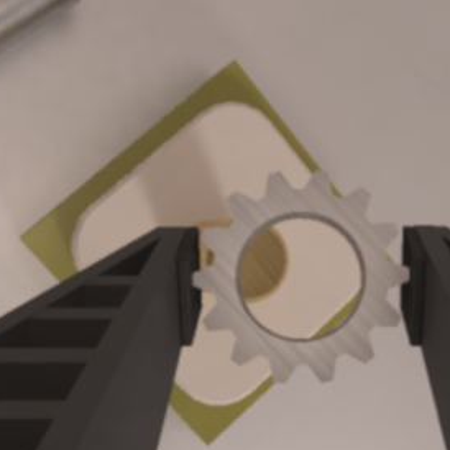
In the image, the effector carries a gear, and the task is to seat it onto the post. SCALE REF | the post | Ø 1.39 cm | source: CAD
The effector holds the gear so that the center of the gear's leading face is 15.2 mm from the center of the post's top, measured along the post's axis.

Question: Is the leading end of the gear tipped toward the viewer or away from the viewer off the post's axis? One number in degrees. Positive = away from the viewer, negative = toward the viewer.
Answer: 19
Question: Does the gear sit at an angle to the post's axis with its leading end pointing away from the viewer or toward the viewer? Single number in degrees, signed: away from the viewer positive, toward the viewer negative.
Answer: 19
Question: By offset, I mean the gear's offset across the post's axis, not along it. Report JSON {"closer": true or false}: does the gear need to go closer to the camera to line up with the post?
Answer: {"closer": true}
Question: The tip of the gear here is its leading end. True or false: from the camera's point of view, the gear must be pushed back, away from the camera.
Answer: False
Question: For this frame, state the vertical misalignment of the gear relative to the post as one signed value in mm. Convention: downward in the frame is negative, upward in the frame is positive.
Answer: -2 mm
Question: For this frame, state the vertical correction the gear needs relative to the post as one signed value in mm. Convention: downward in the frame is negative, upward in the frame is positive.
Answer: +2 mm
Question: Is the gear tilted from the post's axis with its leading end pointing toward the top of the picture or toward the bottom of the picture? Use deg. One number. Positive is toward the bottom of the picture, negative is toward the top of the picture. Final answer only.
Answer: 2
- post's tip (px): x=249, y=260
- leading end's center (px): x=300, y=278
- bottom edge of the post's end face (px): x=244, y=298
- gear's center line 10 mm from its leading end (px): x=300, y=277
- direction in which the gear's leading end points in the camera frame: [0.03, 0.02, 1.00]
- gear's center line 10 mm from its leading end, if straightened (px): x=324, y=282
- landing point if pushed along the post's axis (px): x=270, y=274
